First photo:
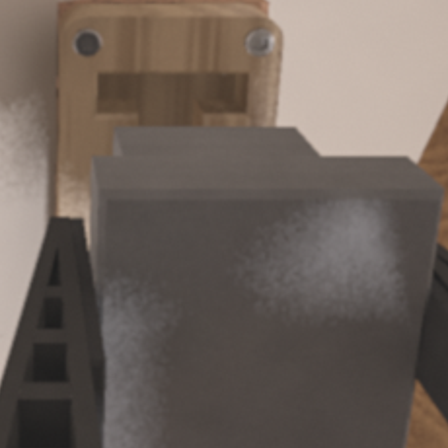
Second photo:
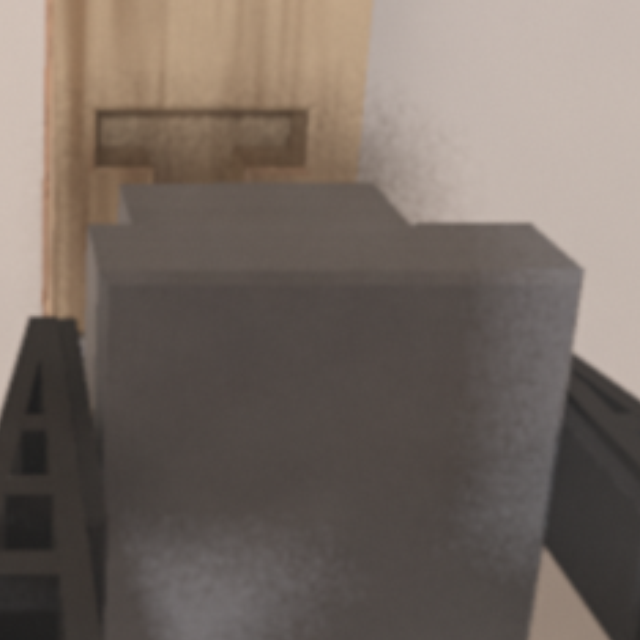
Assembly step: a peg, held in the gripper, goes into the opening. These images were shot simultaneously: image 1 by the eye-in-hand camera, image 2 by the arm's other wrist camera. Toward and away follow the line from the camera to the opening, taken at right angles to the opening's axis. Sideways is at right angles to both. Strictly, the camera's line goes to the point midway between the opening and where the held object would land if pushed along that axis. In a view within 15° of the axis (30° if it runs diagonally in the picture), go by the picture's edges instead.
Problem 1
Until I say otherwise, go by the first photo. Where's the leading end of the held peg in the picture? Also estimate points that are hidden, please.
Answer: (198, 205)
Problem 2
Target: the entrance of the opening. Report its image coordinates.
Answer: (170, 144)
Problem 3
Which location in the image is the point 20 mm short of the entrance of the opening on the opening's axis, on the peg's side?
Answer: (189, 185)
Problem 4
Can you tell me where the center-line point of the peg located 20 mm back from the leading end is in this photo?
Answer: (224, 264)
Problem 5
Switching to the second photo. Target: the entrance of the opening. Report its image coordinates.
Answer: (198, 211)
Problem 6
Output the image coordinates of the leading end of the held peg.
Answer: (237, 295)
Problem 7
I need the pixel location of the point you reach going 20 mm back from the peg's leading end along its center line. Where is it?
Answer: (275, 377)
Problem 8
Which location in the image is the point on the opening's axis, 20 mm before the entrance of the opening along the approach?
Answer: (225, 269)
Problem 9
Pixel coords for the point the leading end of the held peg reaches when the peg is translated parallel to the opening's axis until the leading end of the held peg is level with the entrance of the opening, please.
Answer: (198, 211)
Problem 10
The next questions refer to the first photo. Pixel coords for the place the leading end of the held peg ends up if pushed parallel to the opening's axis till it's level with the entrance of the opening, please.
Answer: (170, 145)
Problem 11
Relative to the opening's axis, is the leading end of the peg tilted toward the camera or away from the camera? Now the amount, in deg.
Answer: 0°
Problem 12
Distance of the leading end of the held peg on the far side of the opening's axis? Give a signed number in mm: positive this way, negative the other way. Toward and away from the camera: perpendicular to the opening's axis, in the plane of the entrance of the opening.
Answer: 0
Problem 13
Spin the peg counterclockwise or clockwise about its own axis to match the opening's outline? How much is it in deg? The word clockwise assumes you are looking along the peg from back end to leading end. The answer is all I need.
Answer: 0°
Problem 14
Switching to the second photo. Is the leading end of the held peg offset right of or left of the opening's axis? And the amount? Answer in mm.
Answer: 0 mm
